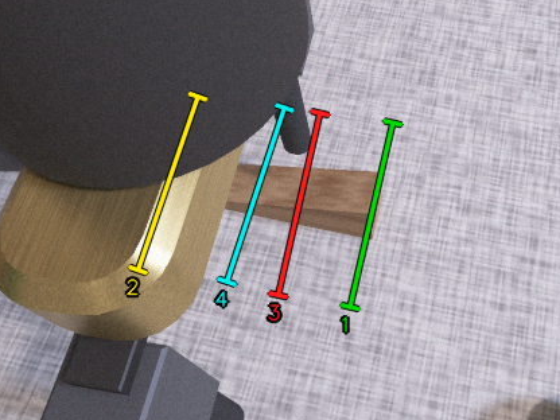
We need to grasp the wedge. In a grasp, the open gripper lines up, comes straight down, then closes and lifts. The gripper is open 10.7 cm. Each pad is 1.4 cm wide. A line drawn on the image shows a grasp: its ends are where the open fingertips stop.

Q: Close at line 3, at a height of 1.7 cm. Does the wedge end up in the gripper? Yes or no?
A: Yes
